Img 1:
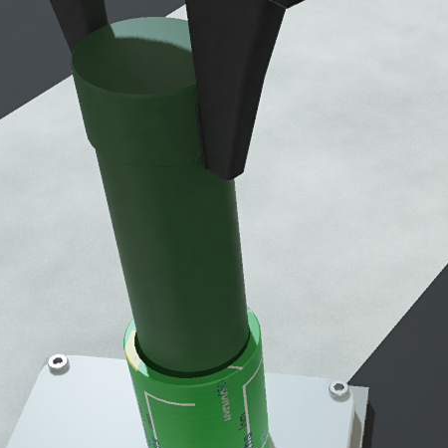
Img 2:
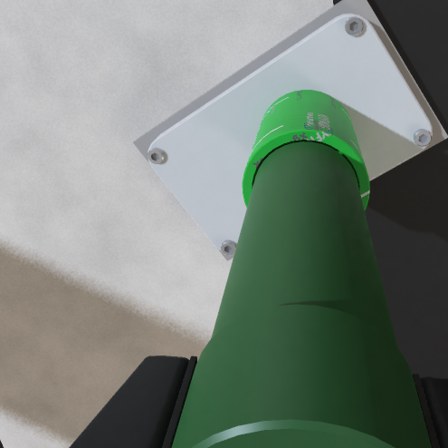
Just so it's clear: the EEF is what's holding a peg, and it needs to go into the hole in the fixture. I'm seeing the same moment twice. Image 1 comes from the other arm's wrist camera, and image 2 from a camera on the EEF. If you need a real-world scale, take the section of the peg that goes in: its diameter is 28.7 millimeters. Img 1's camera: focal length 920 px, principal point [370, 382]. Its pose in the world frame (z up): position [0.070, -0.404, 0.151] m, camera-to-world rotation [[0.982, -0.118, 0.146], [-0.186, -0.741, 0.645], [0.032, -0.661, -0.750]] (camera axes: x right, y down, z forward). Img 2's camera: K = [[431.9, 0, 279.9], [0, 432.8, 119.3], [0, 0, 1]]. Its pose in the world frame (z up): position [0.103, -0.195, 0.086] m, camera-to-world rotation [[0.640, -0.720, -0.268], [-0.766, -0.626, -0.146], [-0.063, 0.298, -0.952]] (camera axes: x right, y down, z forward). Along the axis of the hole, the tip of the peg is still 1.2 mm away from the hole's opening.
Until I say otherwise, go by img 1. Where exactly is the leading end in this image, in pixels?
[193, 331]
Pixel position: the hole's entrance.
[192, 335]
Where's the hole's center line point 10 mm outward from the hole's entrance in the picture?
[188, 308]
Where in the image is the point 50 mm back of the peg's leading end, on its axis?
[168, 173]
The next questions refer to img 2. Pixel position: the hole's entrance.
[305, 190]
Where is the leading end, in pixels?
[305, 190]
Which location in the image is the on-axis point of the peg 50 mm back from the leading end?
[303, 327]
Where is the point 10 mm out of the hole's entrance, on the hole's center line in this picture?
[305, 208]
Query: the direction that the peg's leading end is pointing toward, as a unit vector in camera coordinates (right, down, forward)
[0.06, -0.30, 0.95]
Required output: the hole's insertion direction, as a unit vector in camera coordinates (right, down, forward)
[0.06, -0.30, 0.95]
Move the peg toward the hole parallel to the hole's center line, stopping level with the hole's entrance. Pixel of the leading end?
[305, 188]
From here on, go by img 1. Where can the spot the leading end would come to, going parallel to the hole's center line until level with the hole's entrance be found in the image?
[194, 334]
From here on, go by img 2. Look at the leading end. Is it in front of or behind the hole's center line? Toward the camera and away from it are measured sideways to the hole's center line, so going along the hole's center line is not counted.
In front
